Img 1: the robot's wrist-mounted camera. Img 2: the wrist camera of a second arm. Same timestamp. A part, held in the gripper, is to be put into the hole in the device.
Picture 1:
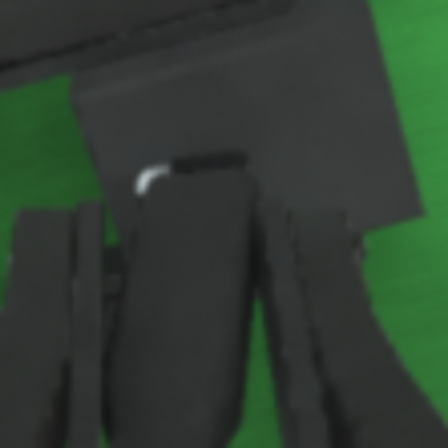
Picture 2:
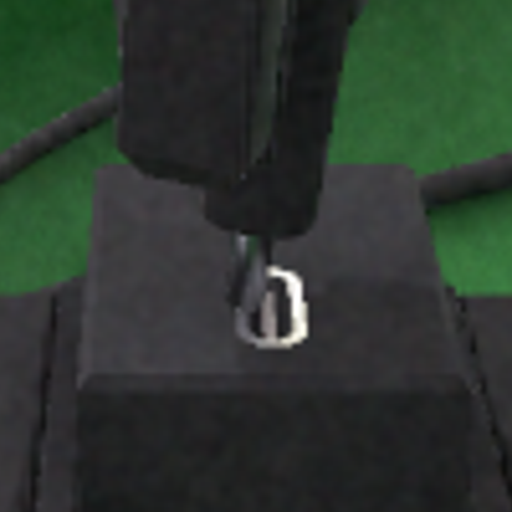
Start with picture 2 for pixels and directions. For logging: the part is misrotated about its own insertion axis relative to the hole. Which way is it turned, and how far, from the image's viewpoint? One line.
clockwise 6 degrees
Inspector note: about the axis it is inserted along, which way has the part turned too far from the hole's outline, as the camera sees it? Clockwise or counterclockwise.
clockwise
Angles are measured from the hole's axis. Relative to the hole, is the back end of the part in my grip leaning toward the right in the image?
Yes
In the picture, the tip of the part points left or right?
left
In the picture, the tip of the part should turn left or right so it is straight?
right
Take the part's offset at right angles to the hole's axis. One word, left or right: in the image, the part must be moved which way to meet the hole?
right
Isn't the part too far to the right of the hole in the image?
No
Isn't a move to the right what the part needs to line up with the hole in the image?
Yes
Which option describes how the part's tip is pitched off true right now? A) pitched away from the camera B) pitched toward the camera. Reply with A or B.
A
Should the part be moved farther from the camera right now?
No
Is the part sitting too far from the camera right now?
Yes
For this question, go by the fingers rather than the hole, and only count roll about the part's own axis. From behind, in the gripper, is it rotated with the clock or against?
against
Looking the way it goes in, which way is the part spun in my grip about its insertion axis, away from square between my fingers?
Counterclockwise
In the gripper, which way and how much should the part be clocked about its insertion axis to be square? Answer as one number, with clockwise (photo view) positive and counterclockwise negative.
13°
